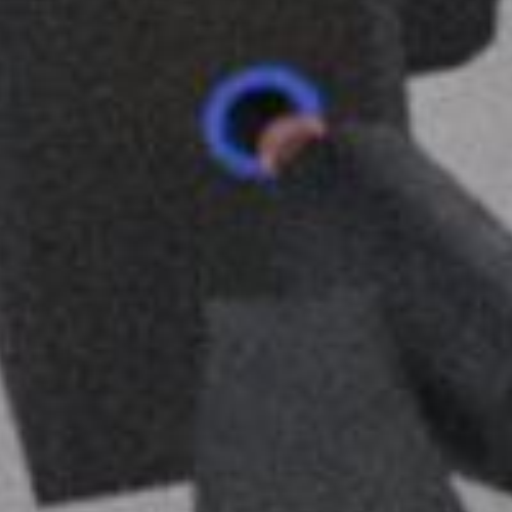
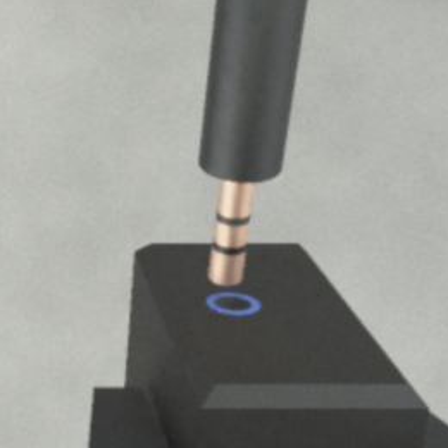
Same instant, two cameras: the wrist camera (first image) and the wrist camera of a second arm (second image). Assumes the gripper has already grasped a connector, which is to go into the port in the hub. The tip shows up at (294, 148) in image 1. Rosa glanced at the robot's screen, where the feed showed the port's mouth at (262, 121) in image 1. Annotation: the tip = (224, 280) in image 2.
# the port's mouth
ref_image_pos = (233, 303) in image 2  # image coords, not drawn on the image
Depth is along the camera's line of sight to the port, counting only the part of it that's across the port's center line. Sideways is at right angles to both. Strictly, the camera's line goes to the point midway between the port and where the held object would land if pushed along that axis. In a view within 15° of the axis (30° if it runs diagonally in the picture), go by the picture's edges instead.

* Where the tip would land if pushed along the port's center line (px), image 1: (284, 130)
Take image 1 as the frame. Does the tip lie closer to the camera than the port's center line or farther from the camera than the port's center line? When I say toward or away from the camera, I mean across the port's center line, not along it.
Farther
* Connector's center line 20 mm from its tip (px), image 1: (386, 247)
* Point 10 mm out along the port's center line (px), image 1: (303, 199)
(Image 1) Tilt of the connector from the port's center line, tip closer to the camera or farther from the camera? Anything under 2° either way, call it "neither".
Farther
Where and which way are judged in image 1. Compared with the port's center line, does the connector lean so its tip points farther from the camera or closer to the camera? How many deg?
8° farther
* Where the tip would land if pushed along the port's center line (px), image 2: (222, 301)
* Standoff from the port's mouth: 2.4 mm
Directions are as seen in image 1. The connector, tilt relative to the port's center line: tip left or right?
Left
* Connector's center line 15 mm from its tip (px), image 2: (241, 155)
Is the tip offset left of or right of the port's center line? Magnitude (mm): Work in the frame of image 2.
1.1 mm left
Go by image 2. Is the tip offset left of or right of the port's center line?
Left
